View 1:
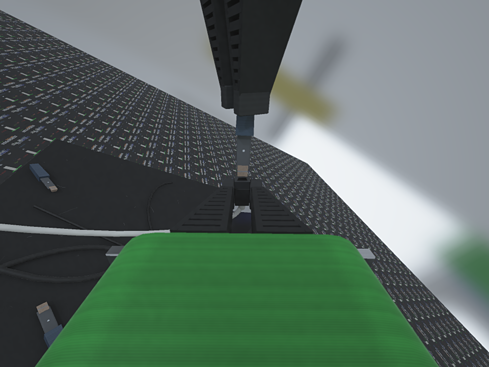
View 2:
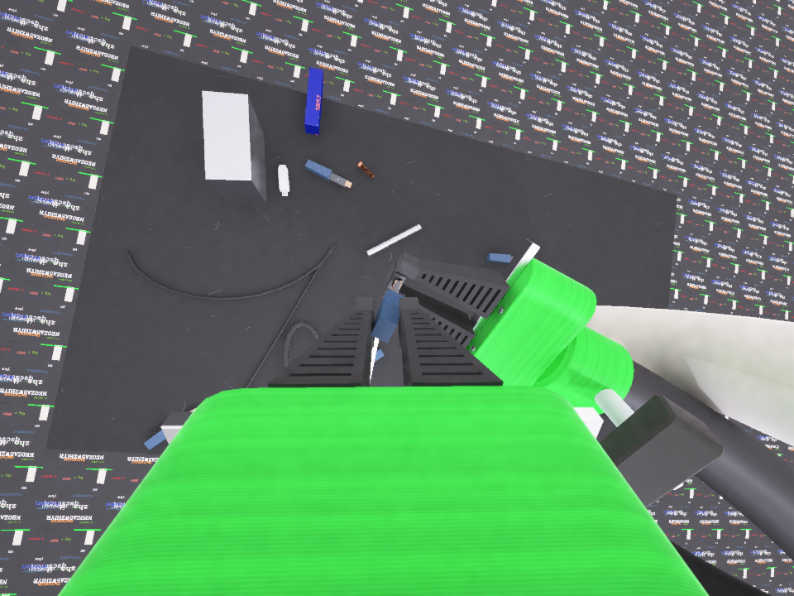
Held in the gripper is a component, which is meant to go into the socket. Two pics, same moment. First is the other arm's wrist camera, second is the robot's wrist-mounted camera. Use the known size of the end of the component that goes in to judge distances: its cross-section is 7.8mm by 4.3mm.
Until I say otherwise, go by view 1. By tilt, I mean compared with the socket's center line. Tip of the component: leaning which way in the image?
Left
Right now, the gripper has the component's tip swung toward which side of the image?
Left
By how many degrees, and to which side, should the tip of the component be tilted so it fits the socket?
2° to the right
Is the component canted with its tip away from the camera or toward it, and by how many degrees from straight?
Tip toward the camera, 9°
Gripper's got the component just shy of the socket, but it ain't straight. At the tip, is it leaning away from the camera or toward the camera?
Toward
